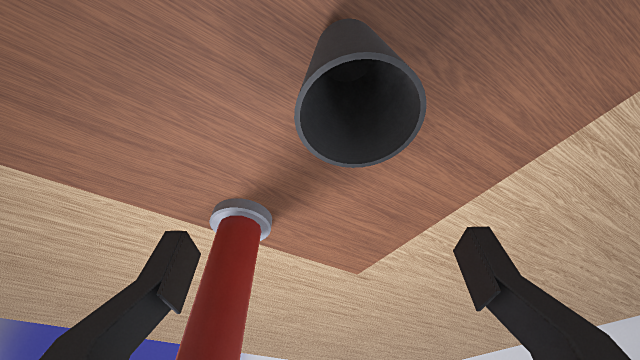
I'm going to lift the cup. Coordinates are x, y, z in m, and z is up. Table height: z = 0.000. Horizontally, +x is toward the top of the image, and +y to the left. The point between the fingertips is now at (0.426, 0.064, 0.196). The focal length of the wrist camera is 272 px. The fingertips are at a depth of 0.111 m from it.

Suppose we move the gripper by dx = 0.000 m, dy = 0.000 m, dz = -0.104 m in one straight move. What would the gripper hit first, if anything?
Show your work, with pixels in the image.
Path of the gripper's tip: (325, 240) to (323, 109)
Height above the table: 0.196 m to 0.093 m
After 0.086 m, a finger hits the cup at (412, 132).
Answer: The cup
